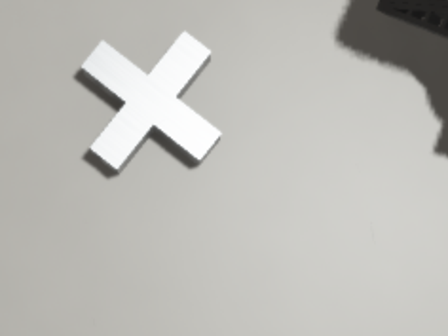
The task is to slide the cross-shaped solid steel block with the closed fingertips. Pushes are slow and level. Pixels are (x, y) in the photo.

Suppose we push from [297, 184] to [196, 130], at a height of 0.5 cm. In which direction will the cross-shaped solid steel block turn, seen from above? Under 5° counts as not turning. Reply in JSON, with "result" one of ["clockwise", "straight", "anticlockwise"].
{"result": "straight"}
